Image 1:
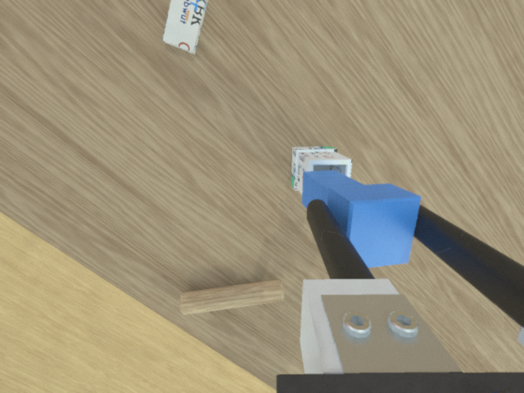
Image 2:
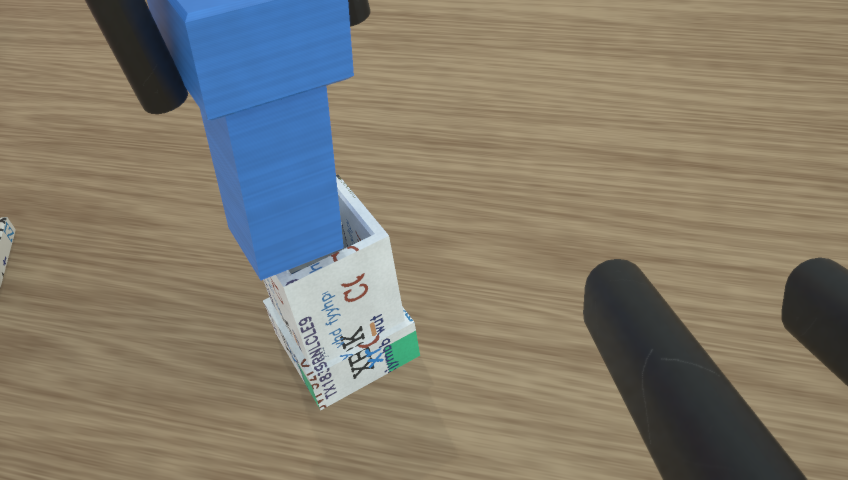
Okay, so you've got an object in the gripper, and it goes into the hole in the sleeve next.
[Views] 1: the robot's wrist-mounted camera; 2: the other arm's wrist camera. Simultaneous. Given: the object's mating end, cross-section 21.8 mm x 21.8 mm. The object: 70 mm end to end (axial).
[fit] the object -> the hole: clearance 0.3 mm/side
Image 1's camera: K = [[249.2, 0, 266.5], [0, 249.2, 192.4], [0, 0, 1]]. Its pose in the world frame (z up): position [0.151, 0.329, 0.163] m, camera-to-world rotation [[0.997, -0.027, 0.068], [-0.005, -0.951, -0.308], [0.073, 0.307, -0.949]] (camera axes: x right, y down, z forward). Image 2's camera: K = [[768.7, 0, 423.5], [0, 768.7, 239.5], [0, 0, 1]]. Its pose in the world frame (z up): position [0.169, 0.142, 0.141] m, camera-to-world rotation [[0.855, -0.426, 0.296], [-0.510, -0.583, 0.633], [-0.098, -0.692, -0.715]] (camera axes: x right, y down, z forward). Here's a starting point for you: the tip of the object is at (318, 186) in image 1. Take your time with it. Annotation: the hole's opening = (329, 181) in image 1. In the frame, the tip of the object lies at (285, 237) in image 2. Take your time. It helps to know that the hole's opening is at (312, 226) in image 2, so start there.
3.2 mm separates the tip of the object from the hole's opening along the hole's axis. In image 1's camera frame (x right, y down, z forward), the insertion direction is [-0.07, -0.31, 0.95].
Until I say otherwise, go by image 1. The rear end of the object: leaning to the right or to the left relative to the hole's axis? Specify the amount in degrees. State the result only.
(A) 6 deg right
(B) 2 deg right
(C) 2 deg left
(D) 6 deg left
A
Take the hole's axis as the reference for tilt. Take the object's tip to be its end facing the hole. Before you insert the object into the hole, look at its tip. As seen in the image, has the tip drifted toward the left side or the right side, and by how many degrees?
The left side, 6 degrees
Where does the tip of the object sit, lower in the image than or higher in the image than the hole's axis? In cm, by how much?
0.27 cm lower
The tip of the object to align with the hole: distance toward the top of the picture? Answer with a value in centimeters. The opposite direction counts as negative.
0.27
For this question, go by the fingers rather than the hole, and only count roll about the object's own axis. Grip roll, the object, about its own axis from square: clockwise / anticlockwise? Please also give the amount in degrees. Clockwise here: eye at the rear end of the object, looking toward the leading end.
0 deg
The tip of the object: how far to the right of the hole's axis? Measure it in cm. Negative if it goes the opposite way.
-0.81
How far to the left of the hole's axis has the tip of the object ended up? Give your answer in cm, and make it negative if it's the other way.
0.81
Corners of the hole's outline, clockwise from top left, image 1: (313, 165), (346, 164), (343, 196), (311, 197)
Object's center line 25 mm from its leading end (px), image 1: (334, 199)
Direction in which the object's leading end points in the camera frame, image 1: [-0.18, -0.30, 0.94]
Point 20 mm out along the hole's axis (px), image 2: (295, 168)
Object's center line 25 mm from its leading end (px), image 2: (271, 157)
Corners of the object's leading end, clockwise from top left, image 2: (228, 227), (307, 199), (343, 248), (260, 280)
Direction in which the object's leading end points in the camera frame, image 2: [0.01, 0.73, 0.68]
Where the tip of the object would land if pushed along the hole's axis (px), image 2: (288, 246)
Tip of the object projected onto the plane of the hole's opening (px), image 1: (316, 185)
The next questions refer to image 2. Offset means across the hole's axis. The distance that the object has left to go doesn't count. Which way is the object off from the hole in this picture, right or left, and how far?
Left, 7.4 mm
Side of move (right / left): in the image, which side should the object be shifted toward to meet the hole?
Right
